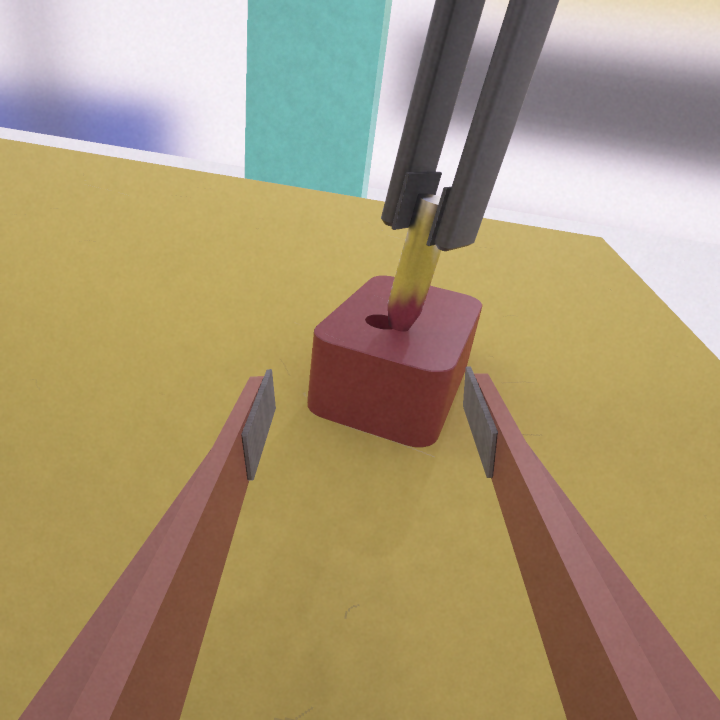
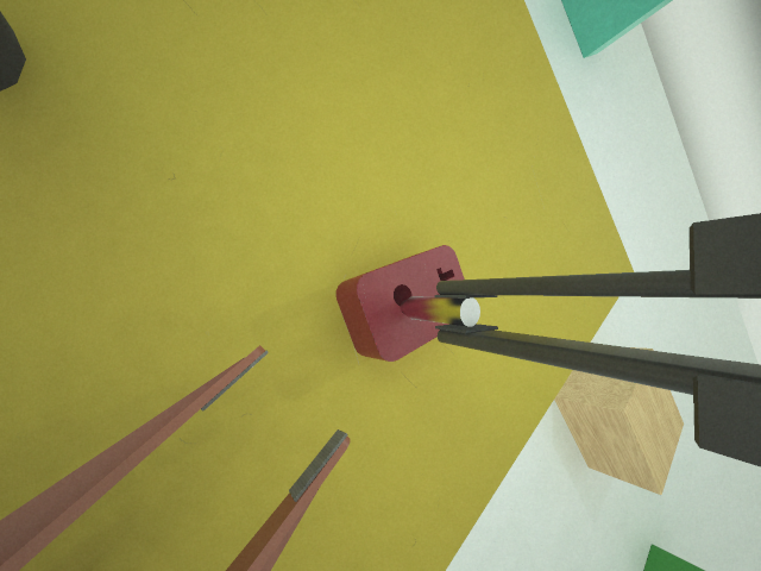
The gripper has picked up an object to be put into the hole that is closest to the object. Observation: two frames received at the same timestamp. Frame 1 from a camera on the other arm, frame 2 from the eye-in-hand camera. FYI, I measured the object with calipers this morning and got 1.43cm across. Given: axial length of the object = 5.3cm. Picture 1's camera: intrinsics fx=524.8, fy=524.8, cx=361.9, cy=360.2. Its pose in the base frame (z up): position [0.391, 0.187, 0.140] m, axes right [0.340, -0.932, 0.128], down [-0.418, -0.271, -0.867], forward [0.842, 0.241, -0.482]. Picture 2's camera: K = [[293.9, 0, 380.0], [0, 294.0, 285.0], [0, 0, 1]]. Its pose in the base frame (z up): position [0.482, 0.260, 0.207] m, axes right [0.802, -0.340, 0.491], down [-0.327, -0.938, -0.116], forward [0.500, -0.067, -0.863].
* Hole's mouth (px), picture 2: (402, 295)
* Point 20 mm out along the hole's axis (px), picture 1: (389, 276)
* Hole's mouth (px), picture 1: (382, 321)
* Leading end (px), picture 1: (398, 326)

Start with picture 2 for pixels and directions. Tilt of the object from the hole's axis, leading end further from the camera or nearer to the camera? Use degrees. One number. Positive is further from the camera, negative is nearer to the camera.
-2

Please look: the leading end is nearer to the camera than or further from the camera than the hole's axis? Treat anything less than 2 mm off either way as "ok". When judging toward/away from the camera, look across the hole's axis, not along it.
ok

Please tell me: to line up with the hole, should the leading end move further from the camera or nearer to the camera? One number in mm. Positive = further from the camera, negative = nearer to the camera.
-0.8
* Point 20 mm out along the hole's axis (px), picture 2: (421, 292)

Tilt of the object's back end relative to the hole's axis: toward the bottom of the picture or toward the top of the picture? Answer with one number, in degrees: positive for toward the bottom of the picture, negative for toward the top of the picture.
6

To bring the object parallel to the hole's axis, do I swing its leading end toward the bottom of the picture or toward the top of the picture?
Down
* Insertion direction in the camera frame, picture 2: [-0.49, 0.12, 0.86]
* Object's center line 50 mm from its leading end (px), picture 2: (466, 311)
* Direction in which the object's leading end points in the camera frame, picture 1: [-0.23, 0.83, 0.50]
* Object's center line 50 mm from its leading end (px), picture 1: (434, 206)
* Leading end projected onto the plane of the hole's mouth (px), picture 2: (405, 307)
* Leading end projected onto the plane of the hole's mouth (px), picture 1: (398, 327)
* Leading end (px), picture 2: (405, 307)
